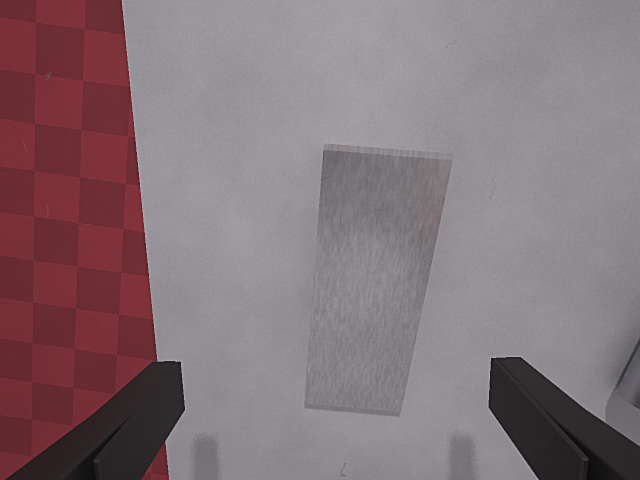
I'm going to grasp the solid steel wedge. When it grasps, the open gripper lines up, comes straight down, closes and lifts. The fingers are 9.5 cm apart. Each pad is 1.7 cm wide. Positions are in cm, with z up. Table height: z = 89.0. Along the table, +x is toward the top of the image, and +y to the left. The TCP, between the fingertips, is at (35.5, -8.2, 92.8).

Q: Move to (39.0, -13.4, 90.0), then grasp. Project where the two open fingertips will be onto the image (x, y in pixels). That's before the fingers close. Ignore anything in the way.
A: (345, 257) and (606, 252)

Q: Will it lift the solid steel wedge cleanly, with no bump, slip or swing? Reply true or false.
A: false

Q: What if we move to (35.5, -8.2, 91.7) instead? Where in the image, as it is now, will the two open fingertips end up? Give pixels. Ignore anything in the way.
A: (195, 367) and (475, 364)

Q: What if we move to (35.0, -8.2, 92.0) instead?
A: (194, 384) and (477, 381)
